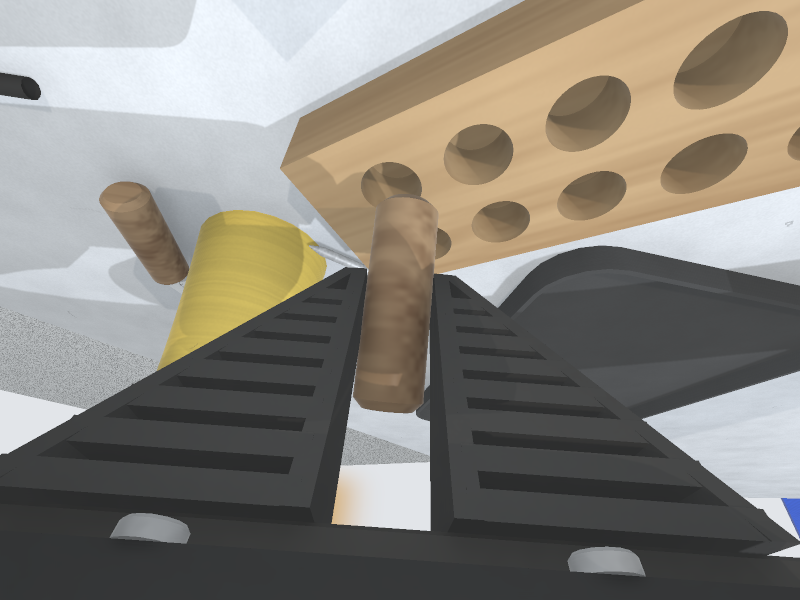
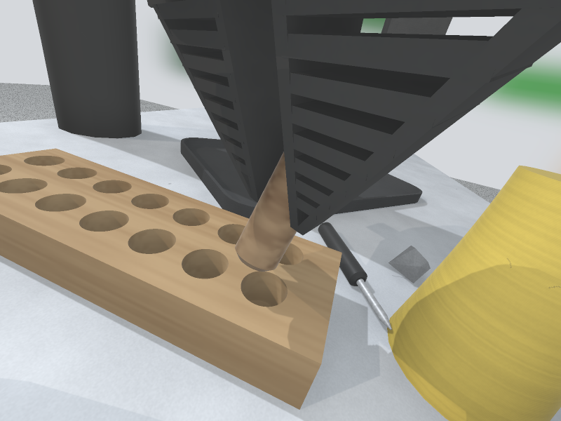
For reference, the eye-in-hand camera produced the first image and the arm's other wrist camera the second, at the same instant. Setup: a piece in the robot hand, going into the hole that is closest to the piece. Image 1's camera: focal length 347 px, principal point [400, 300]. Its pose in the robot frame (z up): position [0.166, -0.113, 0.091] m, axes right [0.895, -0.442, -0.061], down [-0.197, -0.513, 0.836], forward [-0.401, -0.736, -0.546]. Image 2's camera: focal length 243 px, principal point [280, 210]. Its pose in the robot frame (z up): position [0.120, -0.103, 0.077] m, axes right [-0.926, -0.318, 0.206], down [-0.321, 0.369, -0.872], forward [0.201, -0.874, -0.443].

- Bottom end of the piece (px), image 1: [407, 205]
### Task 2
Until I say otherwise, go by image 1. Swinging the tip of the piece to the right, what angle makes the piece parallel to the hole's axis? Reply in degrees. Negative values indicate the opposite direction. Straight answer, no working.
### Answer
-0.9
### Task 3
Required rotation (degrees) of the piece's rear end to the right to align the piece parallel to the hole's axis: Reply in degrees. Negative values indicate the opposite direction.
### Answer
+0.9
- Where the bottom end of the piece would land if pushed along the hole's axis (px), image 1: [409, 180]
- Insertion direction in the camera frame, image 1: [0.06, -0.84, 0.55]
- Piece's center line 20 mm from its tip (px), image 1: [399, 285]
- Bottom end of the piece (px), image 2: [253, 260]
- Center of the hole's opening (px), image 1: [391, 188]
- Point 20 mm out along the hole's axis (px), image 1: [384, 245]
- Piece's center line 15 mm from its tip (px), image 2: [274, 221]
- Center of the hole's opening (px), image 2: [264, 287]
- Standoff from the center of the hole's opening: 9.3 mm
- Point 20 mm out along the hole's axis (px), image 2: [276, 239]
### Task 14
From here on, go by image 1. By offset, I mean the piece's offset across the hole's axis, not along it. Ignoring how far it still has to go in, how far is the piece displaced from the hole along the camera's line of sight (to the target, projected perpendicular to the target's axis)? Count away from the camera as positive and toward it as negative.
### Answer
-3.2 mm
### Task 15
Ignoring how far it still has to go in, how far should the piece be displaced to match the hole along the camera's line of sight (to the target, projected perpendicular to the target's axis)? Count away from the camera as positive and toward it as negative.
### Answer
+3.2 mm
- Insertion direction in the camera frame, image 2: [-0.21, 0.87, 0.44]
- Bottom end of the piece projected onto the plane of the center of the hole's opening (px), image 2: [249, 282]
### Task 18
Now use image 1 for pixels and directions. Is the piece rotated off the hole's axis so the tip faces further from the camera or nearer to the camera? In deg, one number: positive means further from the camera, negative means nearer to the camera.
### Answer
-20.7
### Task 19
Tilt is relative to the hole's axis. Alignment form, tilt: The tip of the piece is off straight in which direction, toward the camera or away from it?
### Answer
The tip is off straight by 20.7° toward the camera.
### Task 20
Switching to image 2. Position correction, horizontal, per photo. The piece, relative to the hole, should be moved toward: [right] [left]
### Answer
Right
